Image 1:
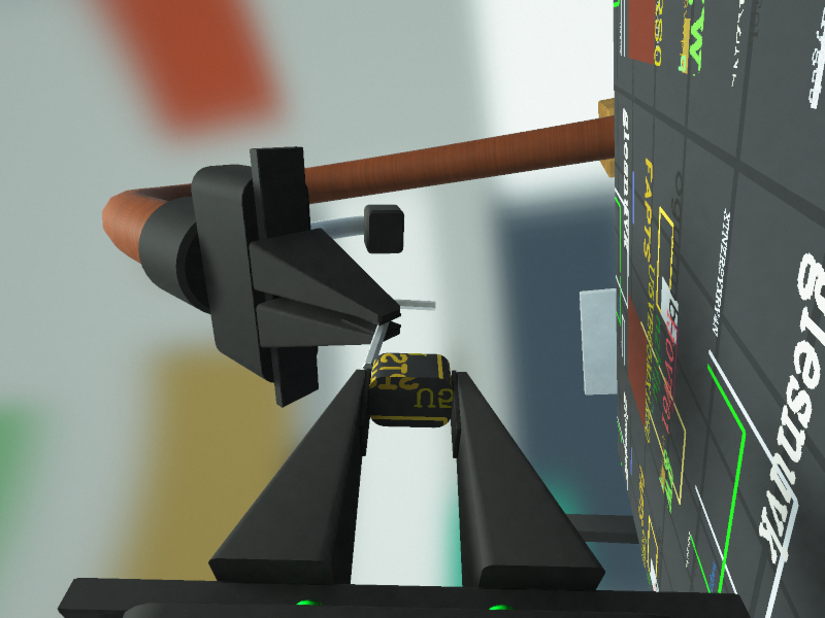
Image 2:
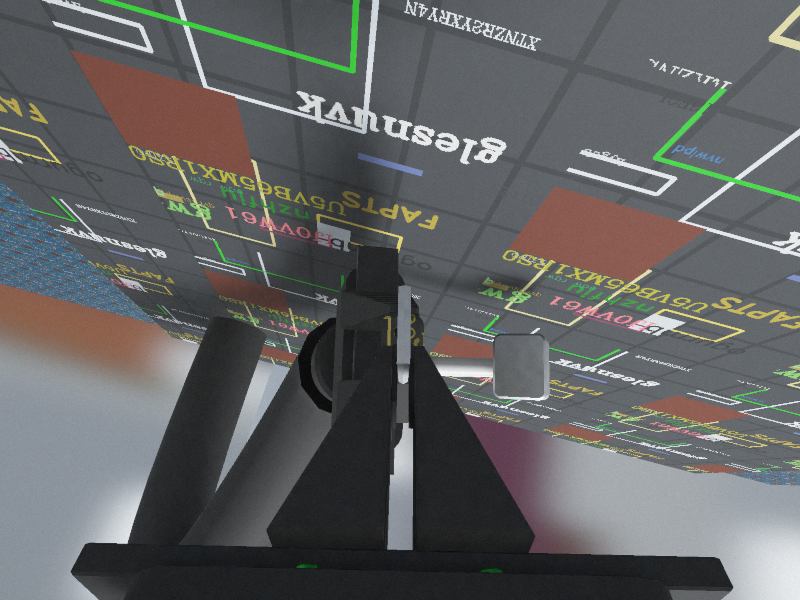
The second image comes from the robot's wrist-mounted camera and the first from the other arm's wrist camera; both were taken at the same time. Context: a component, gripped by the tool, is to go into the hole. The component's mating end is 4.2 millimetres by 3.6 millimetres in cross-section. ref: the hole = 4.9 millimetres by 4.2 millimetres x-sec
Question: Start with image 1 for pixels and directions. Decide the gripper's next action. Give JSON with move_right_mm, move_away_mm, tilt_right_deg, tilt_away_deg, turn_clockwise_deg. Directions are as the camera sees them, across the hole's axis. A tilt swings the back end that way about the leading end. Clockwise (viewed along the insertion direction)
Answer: {"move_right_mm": 18.7, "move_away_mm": 0.7, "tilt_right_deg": -5, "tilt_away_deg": 0, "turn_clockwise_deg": 0}
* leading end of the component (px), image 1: (368, 367)
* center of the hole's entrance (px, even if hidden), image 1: (424, 378)
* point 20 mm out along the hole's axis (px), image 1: (424, 349)
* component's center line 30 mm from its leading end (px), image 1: (381, 328)
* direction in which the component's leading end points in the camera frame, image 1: [-0.09, 0.38, -0.92]
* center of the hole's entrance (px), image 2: (399, 332)
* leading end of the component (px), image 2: (403, 378)
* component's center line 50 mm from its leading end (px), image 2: (403, 360)
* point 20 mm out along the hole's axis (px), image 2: (399, 325)
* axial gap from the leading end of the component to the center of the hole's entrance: 2.9 mm
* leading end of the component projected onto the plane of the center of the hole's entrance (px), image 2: (403, 379)
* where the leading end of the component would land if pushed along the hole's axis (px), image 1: (367, 372)
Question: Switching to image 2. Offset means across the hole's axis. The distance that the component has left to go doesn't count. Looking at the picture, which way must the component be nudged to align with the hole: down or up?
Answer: Up
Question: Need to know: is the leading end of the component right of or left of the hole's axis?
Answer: right
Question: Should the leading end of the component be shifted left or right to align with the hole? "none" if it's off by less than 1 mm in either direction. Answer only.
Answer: left
